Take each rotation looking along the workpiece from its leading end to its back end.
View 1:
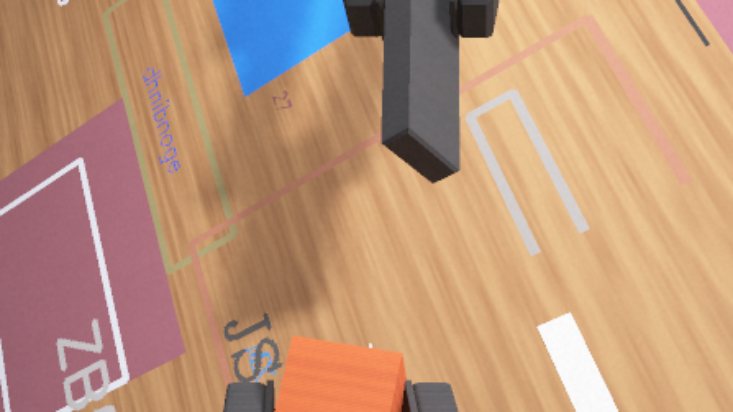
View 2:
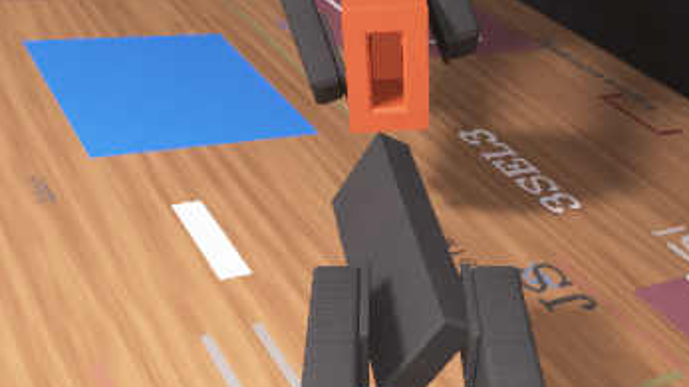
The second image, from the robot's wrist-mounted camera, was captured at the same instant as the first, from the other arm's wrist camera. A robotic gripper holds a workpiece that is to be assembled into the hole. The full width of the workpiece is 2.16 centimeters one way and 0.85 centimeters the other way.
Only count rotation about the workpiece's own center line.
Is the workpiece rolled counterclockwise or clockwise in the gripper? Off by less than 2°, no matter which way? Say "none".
Counterclockwise

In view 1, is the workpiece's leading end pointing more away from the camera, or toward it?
Toward
